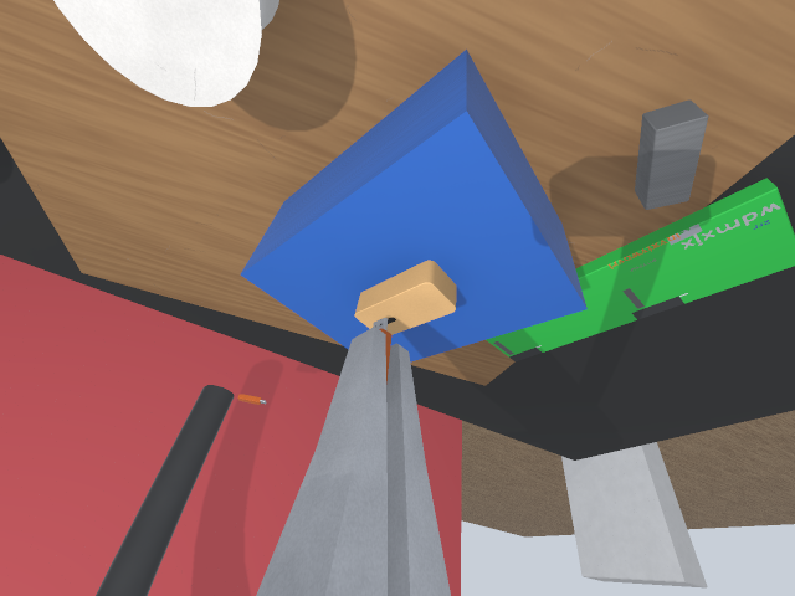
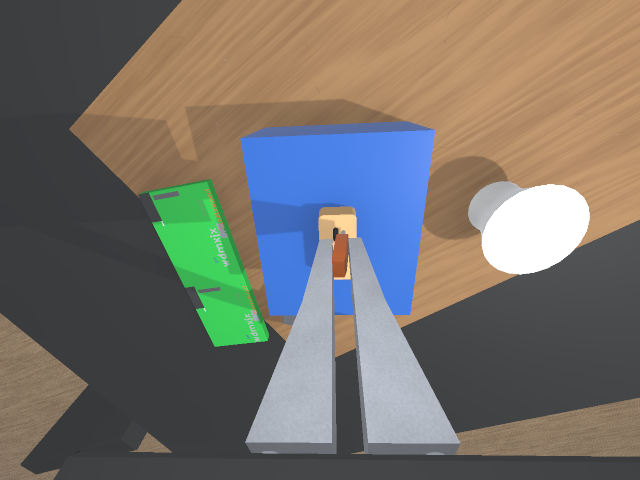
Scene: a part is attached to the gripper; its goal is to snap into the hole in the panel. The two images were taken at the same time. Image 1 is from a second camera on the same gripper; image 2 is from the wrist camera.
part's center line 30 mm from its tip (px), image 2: [339, 263]
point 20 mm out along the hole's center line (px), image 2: [335, 250]
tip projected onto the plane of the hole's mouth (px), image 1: [381, 316]
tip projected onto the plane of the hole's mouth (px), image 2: [343, 234]
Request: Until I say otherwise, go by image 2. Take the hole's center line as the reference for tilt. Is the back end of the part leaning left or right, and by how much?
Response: Left, 6°
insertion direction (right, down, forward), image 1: [0.13, -0.75, 0.65]
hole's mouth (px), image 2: [335, 234]
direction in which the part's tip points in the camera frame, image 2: [0.14, -0.44, 0.88]
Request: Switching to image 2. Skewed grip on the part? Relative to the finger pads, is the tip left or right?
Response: right
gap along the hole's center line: 2.9 mm
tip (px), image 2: [343, 236]
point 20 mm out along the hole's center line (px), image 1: [381, 357]
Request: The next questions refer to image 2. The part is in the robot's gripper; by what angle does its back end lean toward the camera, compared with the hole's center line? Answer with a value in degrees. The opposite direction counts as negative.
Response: 1
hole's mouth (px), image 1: [388, 321]
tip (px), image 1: [380, 320]
